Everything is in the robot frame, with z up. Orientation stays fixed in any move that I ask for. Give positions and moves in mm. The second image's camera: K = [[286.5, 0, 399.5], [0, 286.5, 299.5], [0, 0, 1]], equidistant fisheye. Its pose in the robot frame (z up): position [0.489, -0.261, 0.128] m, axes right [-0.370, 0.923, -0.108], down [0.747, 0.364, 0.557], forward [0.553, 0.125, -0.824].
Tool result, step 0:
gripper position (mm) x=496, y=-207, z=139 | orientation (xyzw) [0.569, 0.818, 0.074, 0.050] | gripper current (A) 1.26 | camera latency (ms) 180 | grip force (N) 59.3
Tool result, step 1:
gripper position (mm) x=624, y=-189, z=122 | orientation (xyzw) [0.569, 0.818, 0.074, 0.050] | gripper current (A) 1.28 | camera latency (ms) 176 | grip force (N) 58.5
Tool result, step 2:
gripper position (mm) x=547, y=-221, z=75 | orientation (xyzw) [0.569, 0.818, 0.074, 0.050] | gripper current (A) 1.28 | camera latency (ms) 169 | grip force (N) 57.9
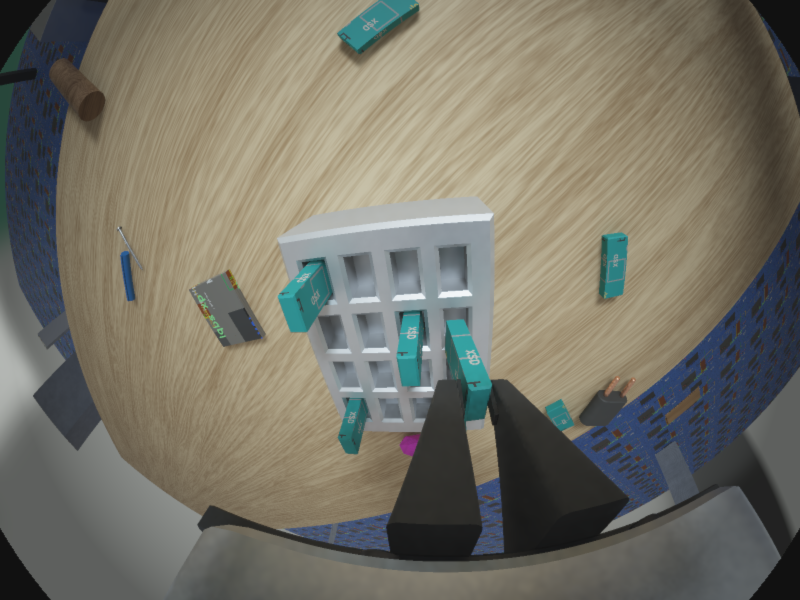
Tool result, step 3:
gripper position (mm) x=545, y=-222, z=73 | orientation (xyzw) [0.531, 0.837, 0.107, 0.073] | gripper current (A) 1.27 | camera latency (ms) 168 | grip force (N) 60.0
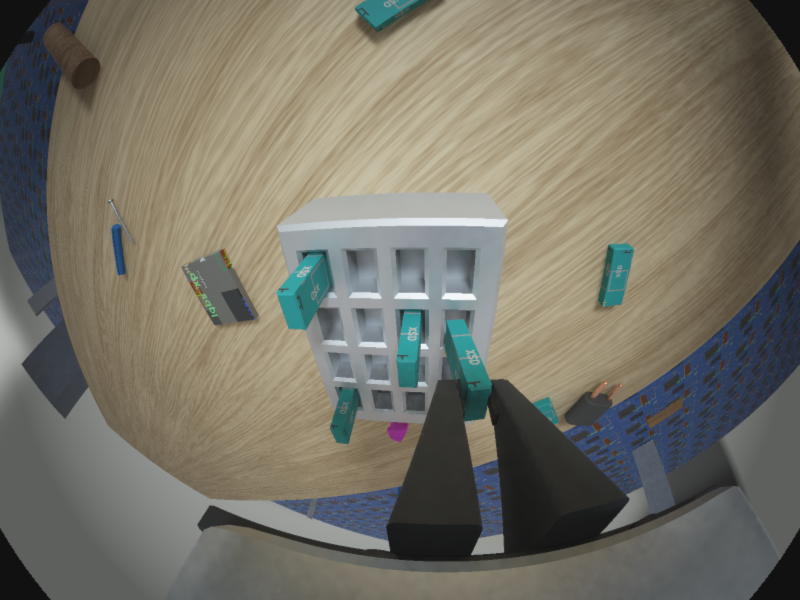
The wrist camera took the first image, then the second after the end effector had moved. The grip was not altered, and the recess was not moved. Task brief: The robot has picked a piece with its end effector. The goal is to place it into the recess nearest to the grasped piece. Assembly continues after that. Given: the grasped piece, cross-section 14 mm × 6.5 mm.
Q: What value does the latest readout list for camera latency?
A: 168 ms
